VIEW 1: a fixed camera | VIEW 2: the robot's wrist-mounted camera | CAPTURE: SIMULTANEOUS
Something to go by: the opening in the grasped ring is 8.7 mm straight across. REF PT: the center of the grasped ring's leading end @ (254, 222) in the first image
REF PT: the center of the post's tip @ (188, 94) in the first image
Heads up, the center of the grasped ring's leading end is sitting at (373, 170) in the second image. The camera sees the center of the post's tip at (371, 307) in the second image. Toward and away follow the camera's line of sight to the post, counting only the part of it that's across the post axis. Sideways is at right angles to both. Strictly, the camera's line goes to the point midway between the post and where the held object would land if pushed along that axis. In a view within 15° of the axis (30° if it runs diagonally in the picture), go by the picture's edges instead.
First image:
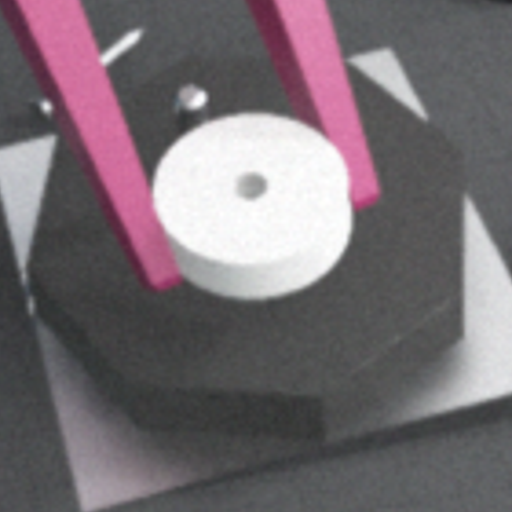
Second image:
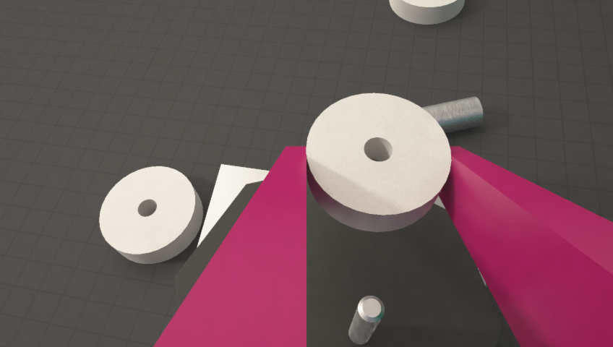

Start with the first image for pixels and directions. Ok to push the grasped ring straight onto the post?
Not yet. Shift the grasped ring 11.7 mm to the left and 42.4 mm further from the camera. Then guide it straight on.
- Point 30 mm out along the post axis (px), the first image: (177, 5)
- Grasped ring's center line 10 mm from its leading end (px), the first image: (250, 192)
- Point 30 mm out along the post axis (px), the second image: (388, 273)
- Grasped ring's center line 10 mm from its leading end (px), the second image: (377, 153)
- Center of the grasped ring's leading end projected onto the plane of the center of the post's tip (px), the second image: (373, 170)
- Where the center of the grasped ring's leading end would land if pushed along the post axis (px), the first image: (254, 222)
